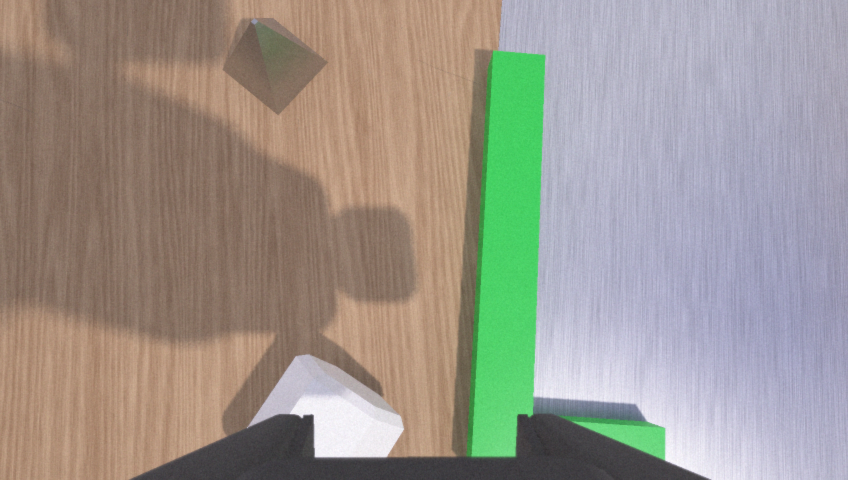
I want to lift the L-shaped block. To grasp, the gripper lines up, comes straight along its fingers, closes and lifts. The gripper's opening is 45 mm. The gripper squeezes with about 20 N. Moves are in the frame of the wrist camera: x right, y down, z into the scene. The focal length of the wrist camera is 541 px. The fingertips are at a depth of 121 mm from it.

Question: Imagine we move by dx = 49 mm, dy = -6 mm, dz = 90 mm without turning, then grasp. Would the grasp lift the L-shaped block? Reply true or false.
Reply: false

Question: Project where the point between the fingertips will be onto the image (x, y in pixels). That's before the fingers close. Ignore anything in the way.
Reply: (543, 335)

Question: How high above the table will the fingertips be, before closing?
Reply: 7 mm

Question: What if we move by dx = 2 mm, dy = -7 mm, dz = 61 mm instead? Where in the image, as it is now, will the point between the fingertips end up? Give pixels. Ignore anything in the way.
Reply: (423, 349)

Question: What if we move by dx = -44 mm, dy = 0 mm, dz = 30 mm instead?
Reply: (259, 396)

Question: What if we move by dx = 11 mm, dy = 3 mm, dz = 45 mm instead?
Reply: (453, 391)

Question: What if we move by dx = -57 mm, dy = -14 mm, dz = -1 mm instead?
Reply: (158, 372)
